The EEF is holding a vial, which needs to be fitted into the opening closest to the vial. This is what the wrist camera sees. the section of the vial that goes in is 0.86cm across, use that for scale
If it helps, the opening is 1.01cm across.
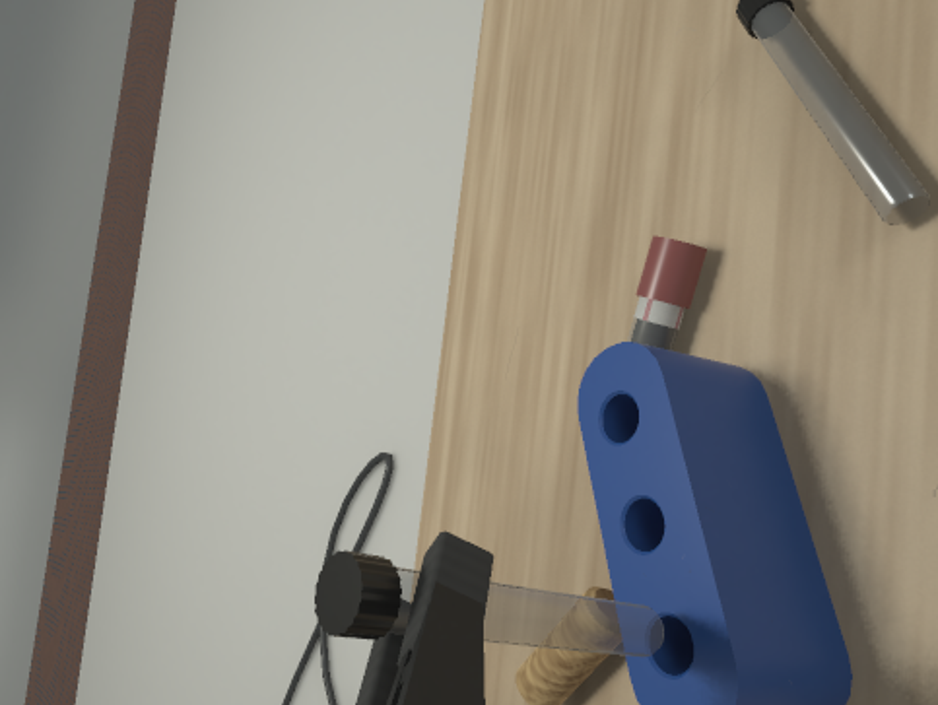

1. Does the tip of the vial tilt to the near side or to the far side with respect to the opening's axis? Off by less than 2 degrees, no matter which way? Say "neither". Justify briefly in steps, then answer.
Tip at (645, 631)
50 mm back along its center line: (432, 604)
If it were straight, that would be at (404, 635)
The difference has a component of 25.0 px to the near side
At about 3.81 px/mm, that's 25.0 / 3.81 = 6.6 mm
Its back end leans asin(6.6 / 50) = 8° that way, so its tip points to the far side
Answer: far side

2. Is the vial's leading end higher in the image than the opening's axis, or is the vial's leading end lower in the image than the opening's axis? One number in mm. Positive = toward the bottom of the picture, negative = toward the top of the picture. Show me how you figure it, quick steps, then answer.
Tip at (645, 631), opening at (668, 645)
Gap along the axis ≈ 7.1 mm
Pushed straight in, it lands at (672, 630)
Its miss has a component of 14.8 px toward the top of the picture
Scale that way ≈ 5.98 px/mm
Offset = 14.8 / 5.98 = 2.5 mm
Answer: -2.5

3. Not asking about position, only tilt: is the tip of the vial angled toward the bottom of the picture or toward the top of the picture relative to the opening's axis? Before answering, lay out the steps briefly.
Tip at (645, 631)
50 mm back along its center line: (432, 604)
If it were straight, that would be at (404, 635)
The difference has a component of 29.5 px toward the top of the picture
At about 7.4 px/mm, that's 29.5 / 7.4 = 4.0 mm
Its back end leans asin(4.0 / 50) = 5° that way, so its tip points toward the bottom of the picture
Answer: down

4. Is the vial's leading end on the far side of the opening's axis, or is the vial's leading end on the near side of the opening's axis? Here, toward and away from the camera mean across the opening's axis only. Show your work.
Tip at (645, 631), opening at (668, 645)
Gap along the axis ≈ 7.1 mm
Pushed straight in, it lands at (672, 630)
Its miss has a component of 5.7 px to the near side
Scale that way ≈ 4.34 px/mm
Offset = 5.7 / 4.34 = 1.3 mm
Answer: near side

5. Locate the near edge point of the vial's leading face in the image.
(663, 630)

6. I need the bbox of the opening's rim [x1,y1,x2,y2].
[647, 615, 691, 675]

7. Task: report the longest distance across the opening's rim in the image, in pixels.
61 px

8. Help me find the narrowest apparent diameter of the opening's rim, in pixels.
43 px

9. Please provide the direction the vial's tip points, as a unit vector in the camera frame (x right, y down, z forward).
[0.77, 0.29, 0.58]

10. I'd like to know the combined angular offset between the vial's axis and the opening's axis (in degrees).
9 degrees
